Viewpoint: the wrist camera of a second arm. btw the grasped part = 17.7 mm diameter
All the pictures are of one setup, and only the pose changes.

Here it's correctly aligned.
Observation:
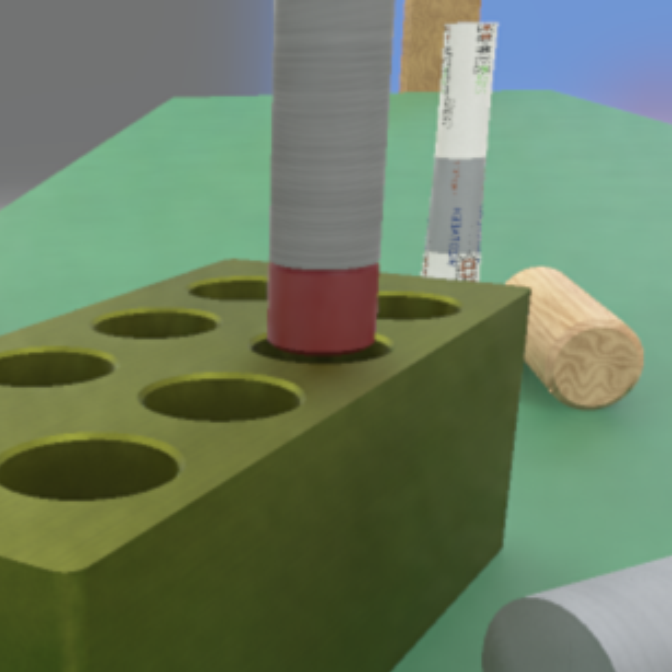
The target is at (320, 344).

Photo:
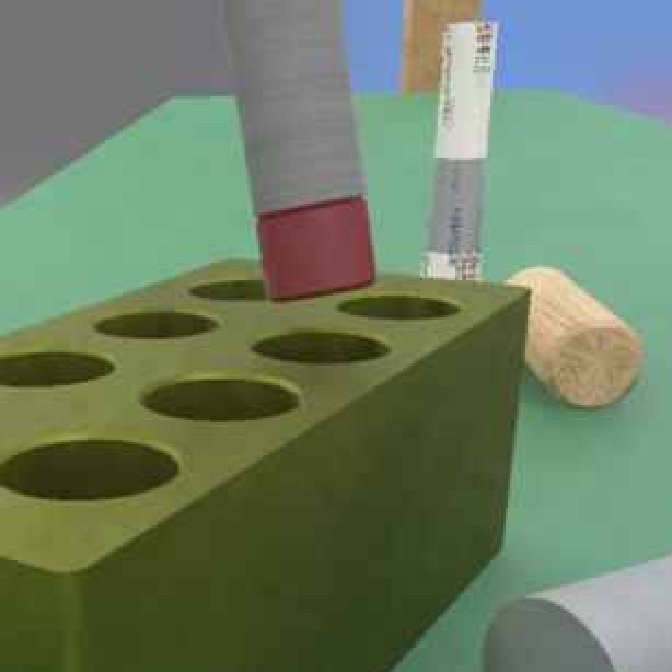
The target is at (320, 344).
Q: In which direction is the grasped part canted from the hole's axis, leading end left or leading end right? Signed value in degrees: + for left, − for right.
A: -11

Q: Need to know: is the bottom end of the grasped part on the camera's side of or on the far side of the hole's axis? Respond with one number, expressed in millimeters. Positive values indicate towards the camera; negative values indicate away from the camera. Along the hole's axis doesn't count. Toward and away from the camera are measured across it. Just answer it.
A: 3.2
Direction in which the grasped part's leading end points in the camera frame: [0.18, 0.96, 0.21]

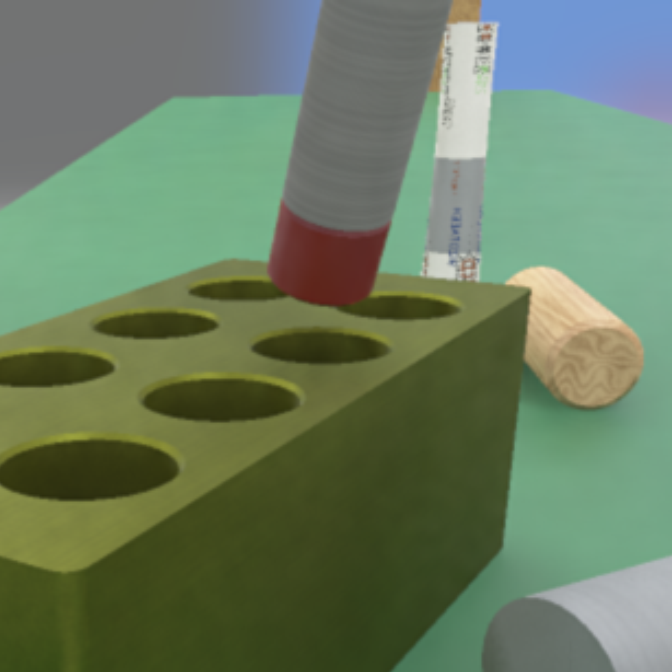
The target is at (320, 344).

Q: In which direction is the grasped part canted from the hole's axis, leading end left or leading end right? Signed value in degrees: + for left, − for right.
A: 10

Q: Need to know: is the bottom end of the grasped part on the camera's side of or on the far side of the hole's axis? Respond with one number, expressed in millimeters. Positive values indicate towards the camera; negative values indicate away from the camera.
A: -2.9
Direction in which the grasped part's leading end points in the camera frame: [-0.10, 0.74, 0.67]

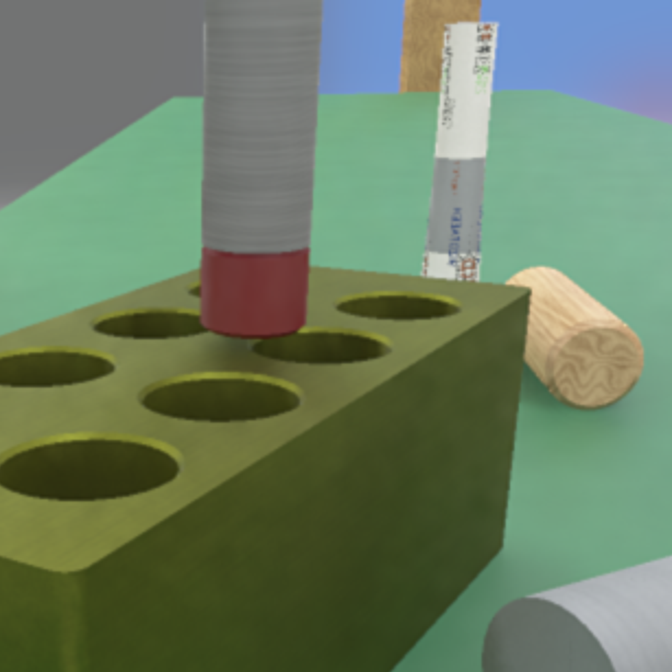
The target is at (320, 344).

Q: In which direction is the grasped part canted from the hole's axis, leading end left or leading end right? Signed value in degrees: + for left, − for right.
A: 1

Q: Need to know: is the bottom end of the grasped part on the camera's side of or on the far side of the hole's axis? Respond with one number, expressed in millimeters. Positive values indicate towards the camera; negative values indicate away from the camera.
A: -1.3
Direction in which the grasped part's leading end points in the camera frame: [0.01, 0.91, 0.41]

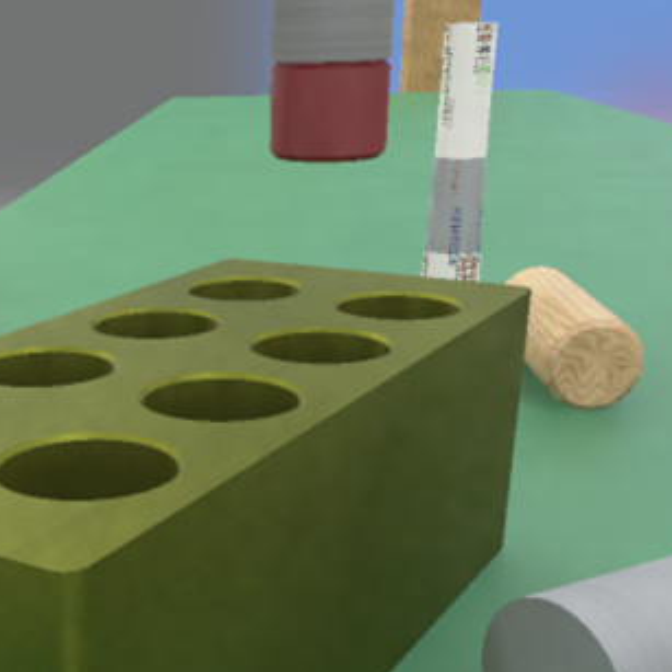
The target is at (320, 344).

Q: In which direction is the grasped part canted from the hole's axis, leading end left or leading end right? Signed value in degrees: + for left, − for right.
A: 0

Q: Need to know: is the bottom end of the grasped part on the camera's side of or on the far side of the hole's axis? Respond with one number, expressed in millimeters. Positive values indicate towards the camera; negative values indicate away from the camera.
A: 1.9
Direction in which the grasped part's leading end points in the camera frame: [0.03, 0.91, 0.40]

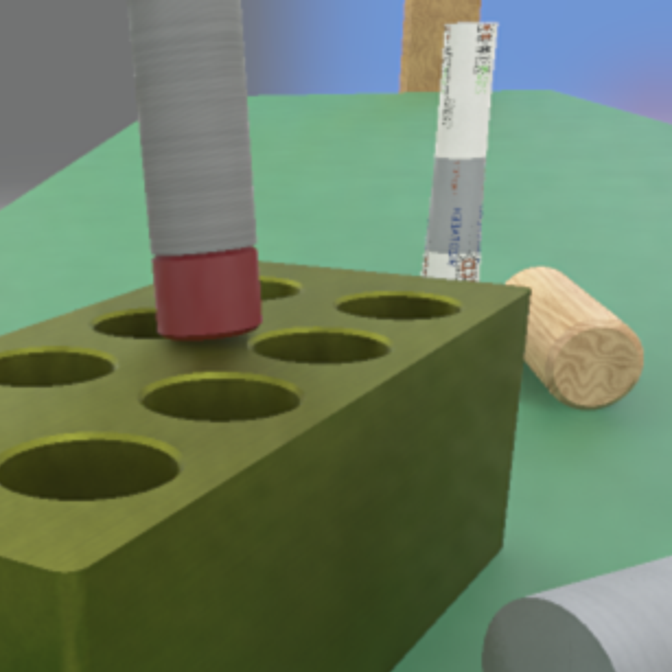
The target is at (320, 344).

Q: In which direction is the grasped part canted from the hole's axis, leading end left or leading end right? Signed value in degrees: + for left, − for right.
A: -5

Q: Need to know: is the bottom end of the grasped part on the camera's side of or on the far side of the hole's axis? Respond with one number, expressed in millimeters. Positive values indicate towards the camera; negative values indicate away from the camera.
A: -3.0
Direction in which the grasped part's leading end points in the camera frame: [0.10, 0.95, 0.29]

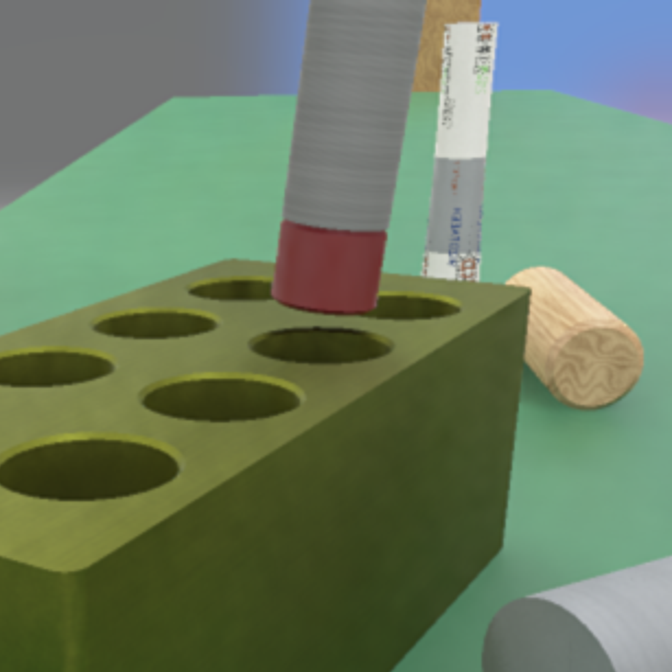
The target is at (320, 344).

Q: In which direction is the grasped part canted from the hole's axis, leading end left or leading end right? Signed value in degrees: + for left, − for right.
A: 6

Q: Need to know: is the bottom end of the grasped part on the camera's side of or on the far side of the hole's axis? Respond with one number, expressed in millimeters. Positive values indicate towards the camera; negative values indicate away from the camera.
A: -7.8
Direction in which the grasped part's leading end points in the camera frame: [-0.08, 0.92, 0.39]

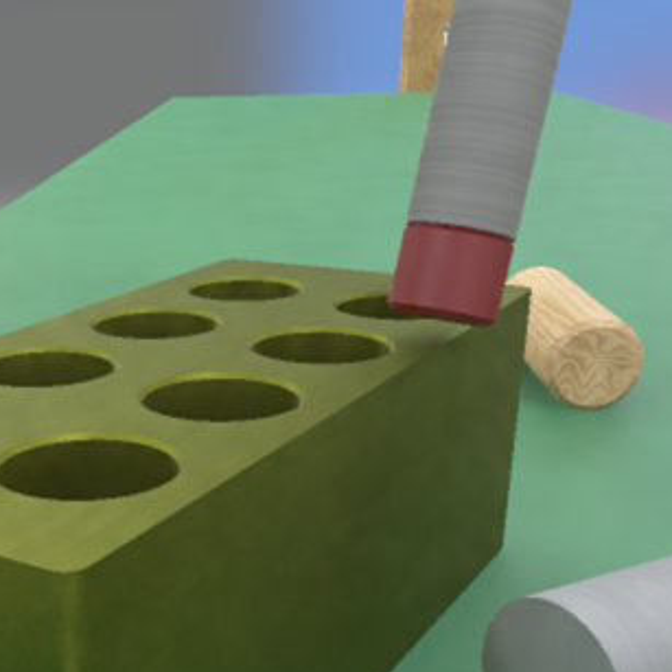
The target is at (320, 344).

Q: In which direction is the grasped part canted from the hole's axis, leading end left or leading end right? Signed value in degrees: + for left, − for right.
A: 9
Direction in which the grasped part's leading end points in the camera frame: [-0.18, 0.97, 0.17]
